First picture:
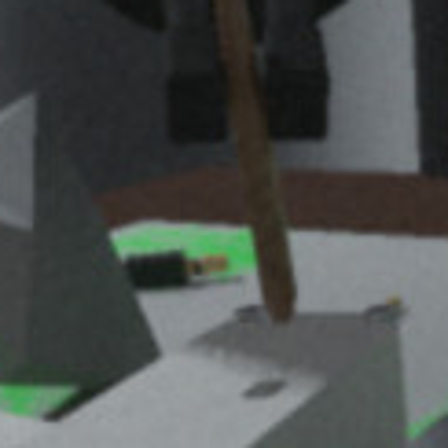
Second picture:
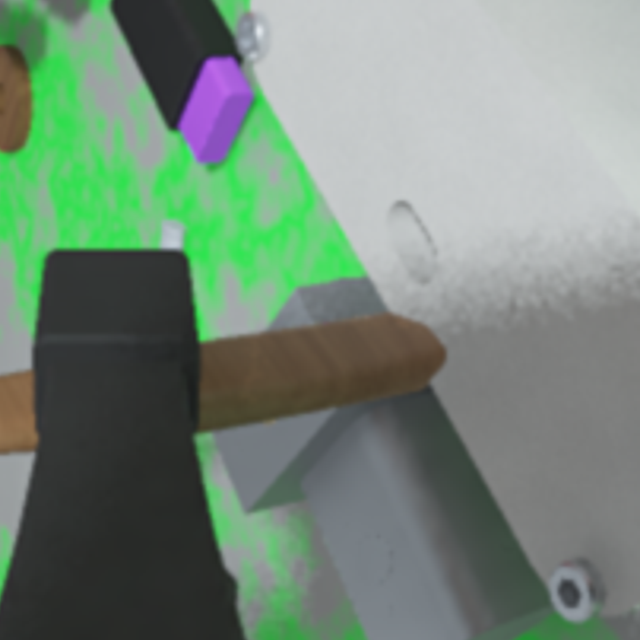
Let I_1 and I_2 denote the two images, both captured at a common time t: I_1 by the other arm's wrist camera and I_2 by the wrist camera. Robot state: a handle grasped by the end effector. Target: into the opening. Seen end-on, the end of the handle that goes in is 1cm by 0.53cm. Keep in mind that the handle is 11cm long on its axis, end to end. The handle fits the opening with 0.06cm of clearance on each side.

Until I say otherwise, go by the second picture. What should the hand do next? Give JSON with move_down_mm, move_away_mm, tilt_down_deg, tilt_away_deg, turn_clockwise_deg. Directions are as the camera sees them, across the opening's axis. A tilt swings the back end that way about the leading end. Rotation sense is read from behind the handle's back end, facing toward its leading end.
{"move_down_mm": -12.0, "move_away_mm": 10.6, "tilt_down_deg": 1, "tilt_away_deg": 4, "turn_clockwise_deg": 11}

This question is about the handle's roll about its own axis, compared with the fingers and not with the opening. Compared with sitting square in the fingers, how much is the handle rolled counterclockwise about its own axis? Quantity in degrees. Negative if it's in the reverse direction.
-16

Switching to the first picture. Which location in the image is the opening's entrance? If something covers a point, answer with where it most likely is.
(265, 389)

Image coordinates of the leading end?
(283, 319)

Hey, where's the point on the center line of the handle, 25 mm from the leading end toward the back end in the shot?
(260, 177)

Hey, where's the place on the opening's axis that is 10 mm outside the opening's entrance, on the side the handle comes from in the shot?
(258, 332)

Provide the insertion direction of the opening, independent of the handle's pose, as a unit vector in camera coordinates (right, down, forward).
[0.10, 0.91, 0.39]

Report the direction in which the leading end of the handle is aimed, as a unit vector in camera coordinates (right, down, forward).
[0.16, 0.93, 0.34]

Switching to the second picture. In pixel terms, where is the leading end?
(429, 345)

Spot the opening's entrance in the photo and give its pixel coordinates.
(411, 242)

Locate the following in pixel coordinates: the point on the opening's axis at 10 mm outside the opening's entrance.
(343, 252)

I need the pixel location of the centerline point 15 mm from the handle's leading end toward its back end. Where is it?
(321, 365)

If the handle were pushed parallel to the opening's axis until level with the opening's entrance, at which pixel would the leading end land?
(484, 333)

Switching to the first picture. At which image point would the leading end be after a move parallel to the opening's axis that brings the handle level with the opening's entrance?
(288, 362)

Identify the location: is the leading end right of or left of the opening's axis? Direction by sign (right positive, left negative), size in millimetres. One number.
4.6

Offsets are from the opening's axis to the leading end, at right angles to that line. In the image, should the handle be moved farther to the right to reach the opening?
No
